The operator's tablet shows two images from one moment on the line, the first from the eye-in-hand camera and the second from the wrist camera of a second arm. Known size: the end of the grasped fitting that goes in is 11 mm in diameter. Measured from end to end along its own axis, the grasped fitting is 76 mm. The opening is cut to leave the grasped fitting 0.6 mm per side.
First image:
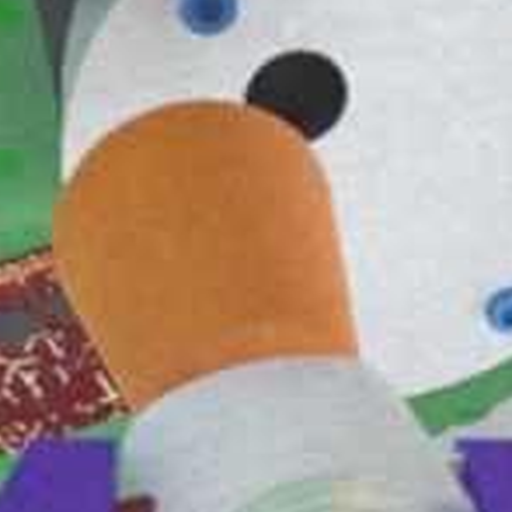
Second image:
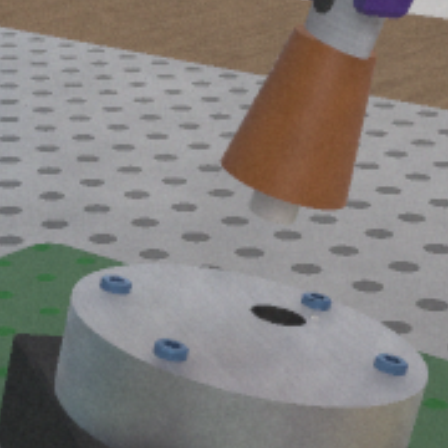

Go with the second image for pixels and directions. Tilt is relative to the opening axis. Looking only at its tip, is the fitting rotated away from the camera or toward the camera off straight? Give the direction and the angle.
Away from the camera, 3°
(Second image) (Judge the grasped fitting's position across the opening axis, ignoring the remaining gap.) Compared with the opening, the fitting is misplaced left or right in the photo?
Left
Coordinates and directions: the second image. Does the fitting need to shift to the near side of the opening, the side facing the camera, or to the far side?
near
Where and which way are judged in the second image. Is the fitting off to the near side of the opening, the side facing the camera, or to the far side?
far
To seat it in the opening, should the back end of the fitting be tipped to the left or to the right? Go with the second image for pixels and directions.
left
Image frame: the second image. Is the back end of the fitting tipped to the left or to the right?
right
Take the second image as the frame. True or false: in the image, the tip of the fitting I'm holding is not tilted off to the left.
False
